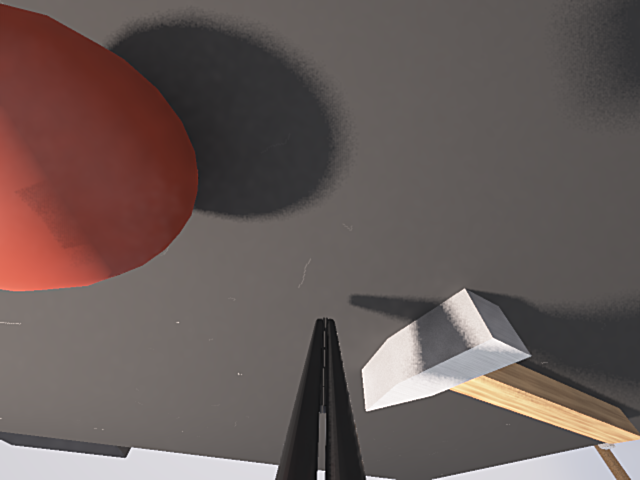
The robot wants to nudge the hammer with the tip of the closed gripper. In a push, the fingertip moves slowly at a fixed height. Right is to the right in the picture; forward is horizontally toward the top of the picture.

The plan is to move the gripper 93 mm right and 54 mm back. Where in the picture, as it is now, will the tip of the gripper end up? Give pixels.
[472, 377]

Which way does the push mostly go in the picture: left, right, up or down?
right

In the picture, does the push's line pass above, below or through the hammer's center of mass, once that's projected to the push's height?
Through it

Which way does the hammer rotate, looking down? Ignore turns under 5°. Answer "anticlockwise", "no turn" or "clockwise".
no turn
